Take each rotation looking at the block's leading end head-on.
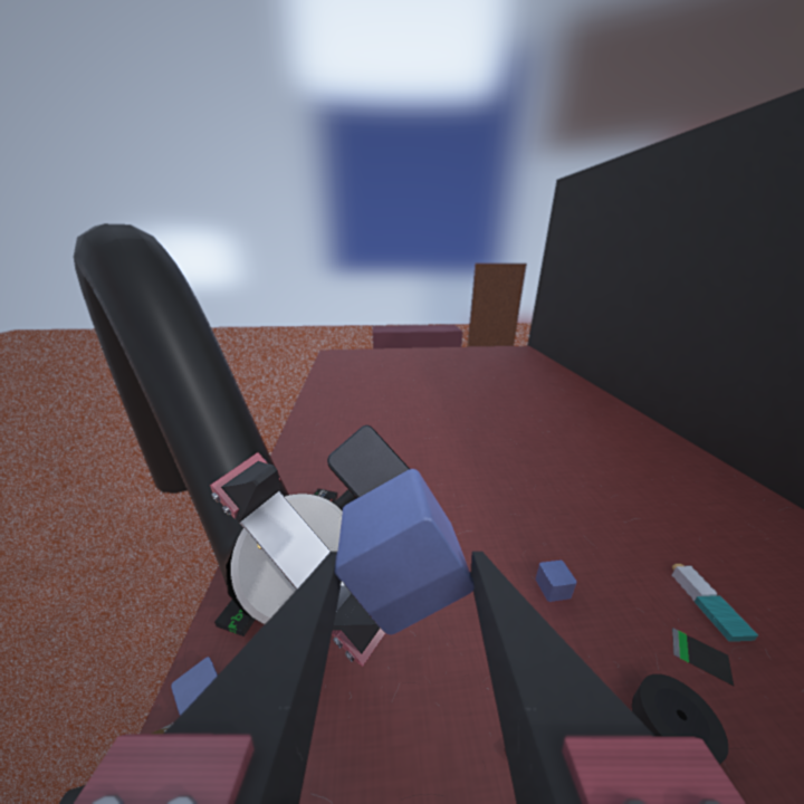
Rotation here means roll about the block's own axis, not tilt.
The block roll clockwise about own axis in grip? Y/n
Yes
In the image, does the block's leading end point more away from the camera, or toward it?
Away
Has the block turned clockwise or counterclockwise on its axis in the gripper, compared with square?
Clockwise
